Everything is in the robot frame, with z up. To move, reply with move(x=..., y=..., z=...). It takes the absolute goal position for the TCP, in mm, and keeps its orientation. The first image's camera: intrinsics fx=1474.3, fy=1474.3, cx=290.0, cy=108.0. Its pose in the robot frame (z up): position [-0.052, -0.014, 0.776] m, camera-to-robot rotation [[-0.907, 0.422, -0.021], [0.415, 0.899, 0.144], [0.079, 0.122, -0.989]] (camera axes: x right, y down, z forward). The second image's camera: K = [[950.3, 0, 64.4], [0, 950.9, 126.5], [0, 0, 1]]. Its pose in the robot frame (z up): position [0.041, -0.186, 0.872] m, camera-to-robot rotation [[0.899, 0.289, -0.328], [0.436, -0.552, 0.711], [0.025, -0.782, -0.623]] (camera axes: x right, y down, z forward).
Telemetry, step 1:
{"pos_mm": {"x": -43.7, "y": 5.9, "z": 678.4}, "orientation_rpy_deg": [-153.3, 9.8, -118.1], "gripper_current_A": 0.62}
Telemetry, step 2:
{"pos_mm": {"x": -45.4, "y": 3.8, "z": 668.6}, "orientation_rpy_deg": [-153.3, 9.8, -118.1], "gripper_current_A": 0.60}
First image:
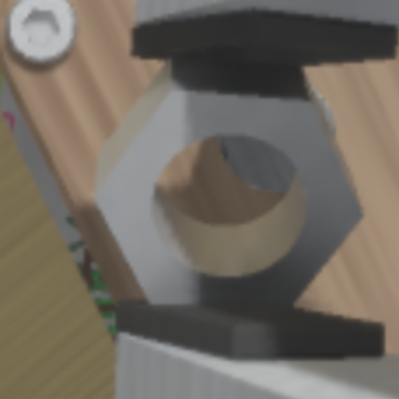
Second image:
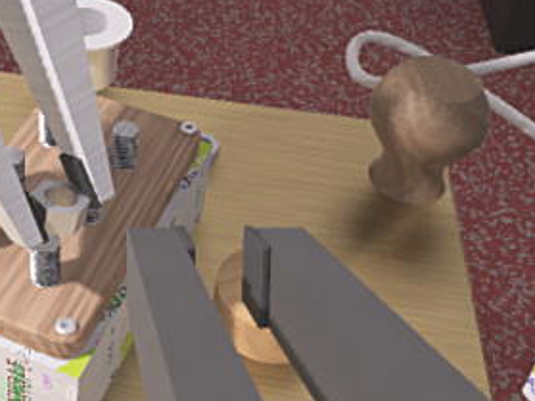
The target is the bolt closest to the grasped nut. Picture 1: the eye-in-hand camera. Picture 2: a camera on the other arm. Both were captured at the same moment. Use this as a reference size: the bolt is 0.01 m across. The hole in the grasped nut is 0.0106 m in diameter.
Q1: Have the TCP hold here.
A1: move(x=-45.4, y=3.8, z=668.6)
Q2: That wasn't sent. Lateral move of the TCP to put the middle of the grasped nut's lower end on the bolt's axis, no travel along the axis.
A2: move(x=-49.7, y=6.0, z=668.6)
